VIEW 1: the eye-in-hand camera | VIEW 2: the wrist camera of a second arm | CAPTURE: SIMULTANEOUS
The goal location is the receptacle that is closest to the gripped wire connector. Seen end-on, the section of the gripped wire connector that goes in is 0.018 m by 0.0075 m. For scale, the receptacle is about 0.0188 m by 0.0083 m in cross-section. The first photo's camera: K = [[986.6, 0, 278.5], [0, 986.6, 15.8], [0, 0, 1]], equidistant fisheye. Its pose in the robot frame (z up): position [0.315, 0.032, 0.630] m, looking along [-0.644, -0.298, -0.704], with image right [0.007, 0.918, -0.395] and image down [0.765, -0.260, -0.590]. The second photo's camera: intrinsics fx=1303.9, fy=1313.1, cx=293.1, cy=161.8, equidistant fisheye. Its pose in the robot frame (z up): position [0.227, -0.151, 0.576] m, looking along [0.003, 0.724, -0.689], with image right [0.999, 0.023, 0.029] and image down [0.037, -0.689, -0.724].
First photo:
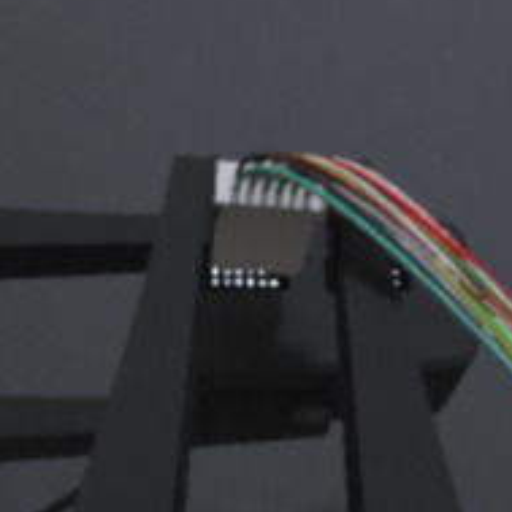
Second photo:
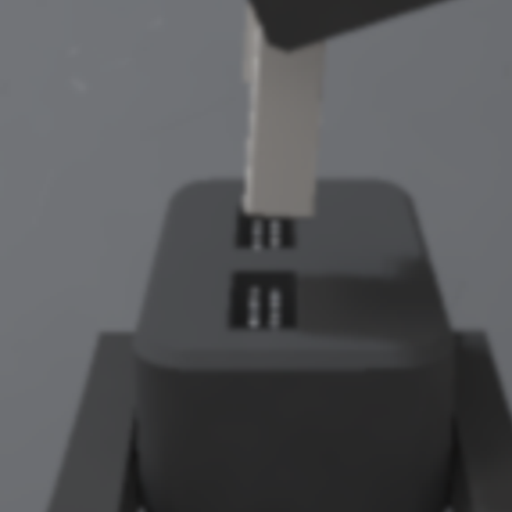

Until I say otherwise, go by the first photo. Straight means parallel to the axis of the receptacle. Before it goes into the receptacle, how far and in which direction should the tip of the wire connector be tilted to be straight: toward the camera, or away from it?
4° toward the camera
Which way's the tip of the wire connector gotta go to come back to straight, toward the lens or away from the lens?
Toward
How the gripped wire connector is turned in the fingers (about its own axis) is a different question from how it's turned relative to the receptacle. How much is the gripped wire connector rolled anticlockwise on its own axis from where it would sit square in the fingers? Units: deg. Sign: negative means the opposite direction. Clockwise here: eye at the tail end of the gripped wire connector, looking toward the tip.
0
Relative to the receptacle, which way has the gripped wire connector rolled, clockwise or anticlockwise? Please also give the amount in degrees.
2 deg clockwise
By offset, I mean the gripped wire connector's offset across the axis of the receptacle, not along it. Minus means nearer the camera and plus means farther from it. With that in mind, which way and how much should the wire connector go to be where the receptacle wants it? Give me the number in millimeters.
+2.1 mm
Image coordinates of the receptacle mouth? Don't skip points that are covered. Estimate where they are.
[245, 273]
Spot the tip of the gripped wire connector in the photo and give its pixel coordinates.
[253, 255]
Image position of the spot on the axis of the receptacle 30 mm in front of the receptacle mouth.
[251, 200]
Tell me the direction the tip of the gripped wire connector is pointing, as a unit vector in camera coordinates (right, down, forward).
[-0.13, 0.61, 0.78]
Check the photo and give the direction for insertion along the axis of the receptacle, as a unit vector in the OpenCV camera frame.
[-0.07, 0.67, 0.74]
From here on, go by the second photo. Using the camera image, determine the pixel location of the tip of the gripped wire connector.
[281, 197]
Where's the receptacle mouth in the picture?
[263, 298]
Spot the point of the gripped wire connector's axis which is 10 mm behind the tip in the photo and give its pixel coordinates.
[287, 112]
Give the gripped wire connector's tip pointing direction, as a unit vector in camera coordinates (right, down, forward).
[-0.07, 0.97, 0.22]
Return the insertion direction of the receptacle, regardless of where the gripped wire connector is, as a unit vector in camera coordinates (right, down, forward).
[0.00, 0.96, 0.28]
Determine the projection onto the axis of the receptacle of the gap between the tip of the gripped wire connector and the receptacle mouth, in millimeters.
12.2
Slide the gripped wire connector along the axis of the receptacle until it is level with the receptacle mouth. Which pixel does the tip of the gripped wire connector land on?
[281, 294]
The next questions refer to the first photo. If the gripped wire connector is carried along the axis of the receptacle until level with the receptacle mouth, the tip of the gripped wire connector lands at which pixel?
[250, 283]
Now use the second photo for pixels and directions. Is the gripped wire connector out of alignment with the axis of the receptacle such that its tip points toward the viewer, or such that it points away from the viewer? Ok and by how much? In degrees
4 deg toward
